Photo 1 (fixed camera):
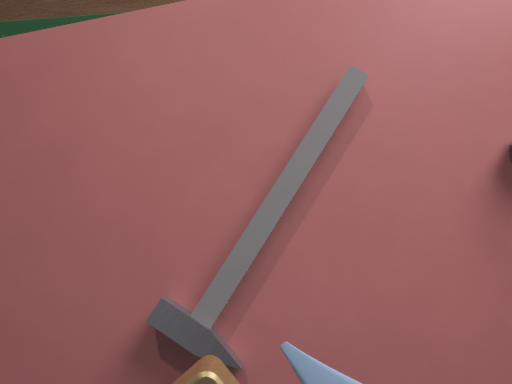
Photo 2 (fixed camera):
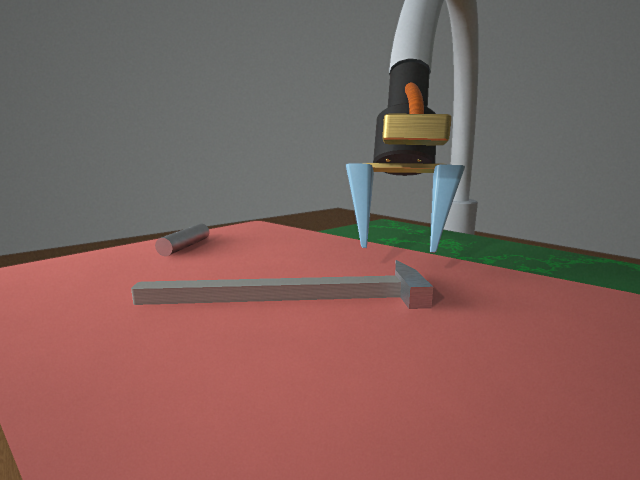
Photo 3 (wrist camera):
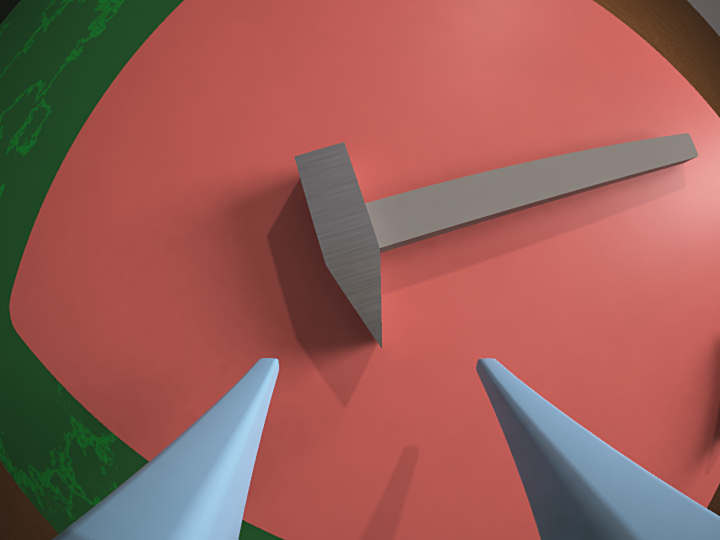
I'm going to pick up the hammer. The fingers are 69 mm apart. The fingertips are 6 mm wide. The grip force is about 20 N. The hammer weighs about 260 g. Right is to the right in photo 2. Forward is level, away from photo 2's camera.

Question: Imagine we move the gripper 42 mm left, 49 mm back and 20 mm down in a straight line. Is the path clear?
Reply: No.
